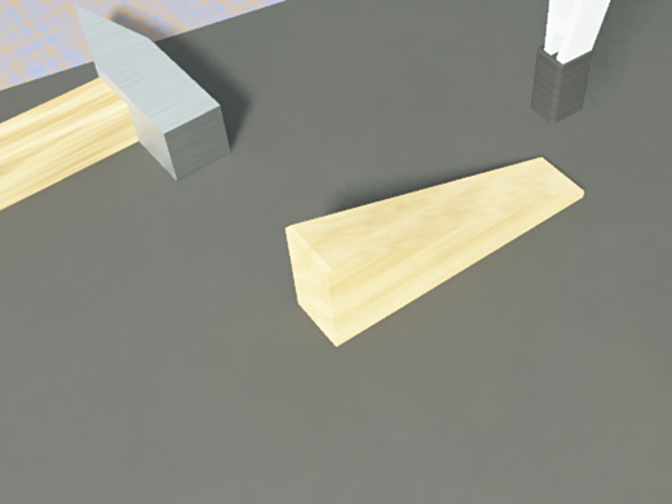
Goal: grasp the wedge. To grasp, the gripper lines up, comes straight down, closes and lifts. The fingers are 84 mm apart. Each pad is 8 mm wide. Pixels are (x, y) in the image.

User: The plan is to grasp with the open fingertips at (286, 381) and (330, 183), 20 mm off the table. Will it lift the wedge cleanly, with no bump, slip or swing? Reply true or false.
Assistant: false
